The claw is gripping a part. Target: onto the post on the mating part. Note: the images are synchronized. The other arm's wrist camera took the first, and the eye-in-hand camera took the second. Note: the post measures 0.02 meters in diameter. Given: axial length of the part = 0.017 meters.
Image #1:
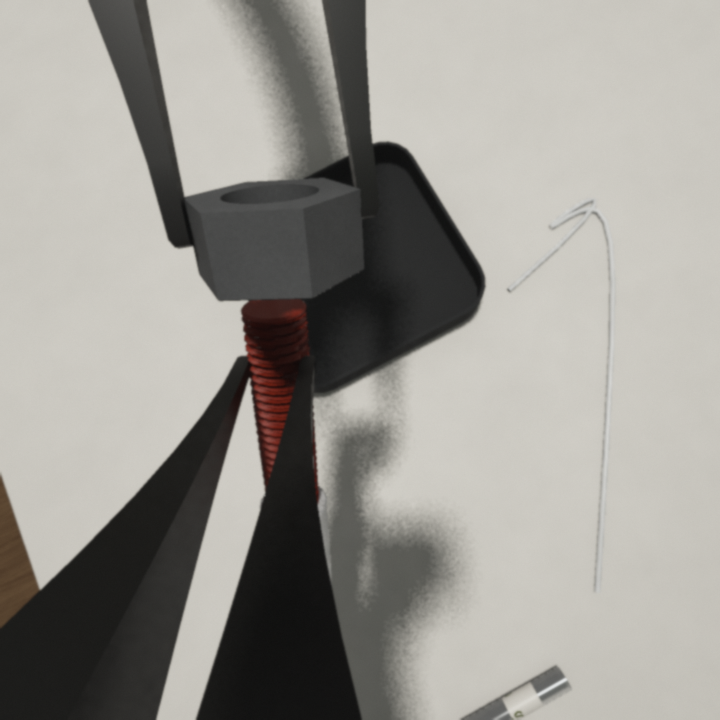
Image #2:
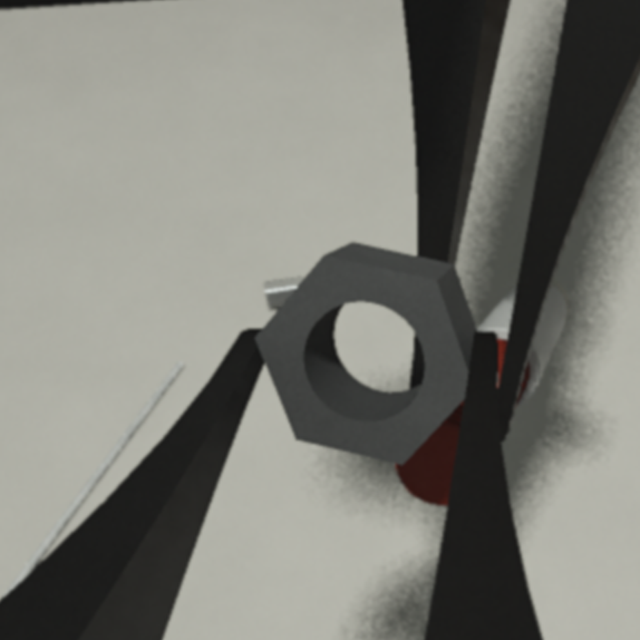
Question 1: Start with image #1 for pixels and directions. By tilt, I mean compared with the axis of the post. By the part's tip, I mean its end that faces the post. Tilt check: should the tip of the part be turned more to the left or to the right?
left

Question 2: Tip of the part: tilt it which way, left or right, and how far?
2° to the left

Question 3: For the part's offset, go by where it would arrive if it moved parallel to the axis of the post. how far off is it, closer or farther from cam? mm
closer, 32 mm
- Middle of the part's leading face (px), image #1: (280, 272)
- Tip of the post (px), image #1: (273, 306)
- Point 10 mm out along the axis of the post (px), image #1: (270, 273)
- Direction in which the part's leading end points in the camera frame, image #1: [0.05, 0.87, 0.48]
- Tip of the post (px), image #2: (438, 464)
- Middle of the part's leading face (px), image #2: (389, 338)
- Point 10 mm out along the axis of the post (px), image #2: (426, 482)
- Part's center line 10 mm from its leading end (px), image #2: (375, 352)
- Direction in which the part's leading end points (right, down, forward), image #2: [0.09, -0.25, 0.96]
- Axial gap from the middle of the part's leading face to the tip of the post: 0.021 m
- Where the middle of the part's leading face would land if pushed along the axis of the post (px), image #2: (417, 315)
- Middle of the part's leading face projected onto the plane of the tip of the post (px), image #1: (288, 356)

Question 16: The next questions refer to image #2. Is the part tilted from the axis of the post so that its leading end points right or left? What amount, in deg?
2 degrees left
